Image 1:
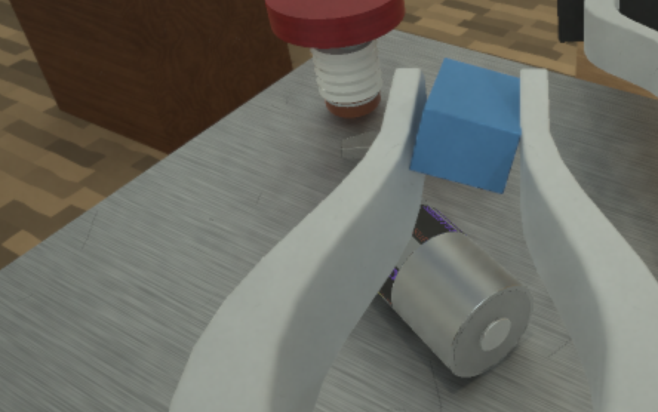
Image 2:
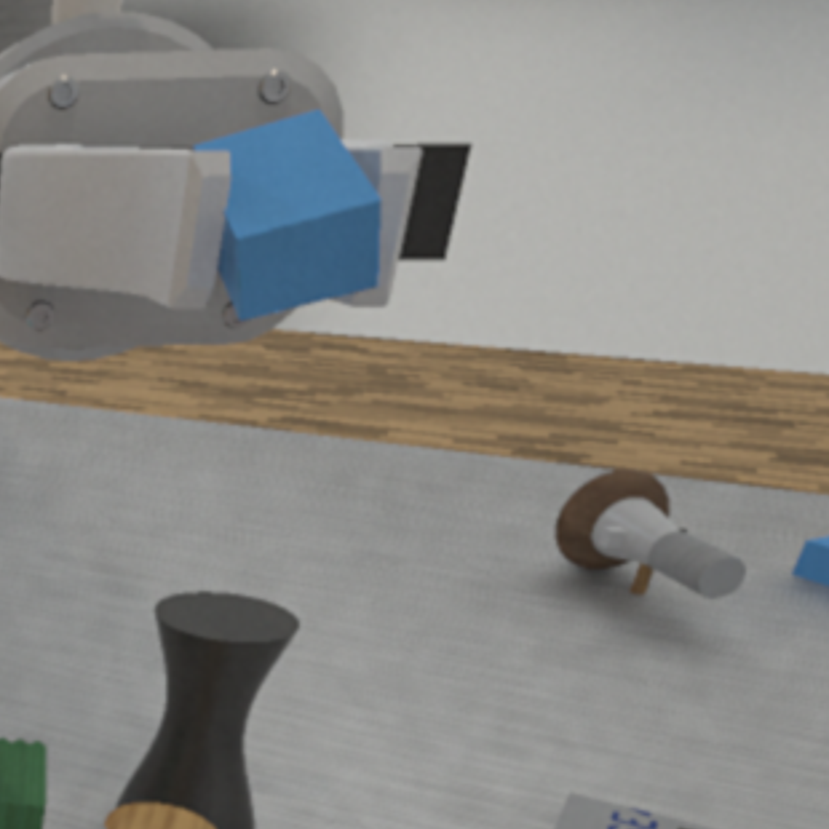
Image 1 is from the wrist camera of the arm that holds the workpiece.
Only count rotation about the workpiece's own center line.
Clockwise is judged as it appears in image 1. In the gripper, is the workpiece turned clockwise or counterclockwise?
clockwise
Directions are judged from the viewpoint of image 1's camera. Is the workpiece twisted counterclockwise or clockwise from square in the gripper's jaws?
clockwise
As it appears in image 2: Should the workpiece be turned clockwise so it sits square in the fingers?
yes
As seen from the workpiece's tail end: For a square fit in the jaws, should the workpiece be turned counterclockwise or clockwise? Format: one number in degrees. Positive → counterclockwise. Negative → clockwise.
15.9
